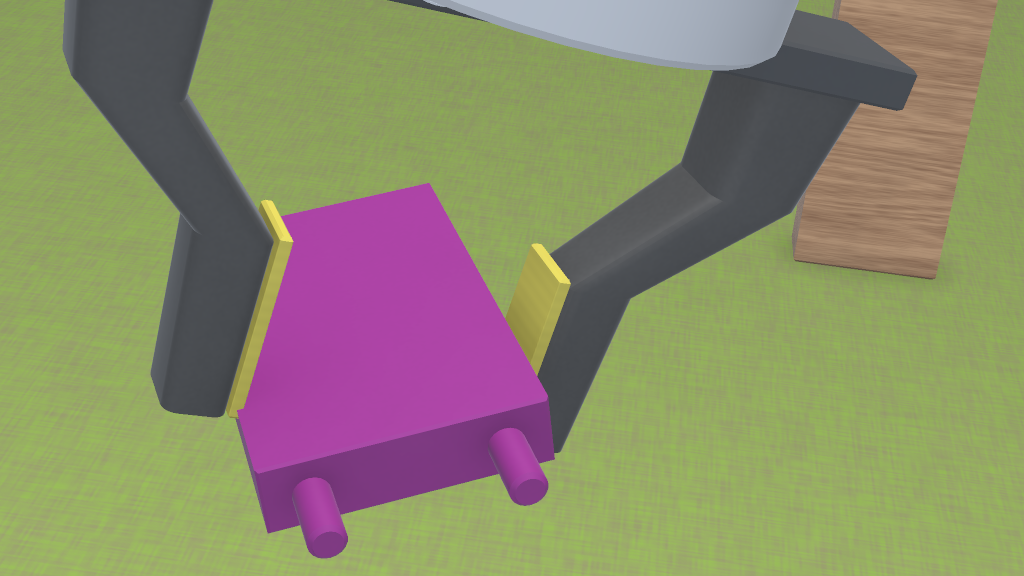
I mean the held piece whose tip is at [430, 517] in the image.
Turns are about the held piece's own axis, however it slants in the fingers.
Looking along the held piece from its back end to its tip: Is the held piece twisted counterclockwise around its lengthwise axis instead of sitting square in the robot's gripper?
no
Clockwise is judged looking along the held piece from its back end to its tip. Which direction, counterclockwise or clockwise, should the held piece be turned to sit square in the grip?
counterclockwise
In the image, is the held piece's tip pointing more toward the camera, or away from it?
toward
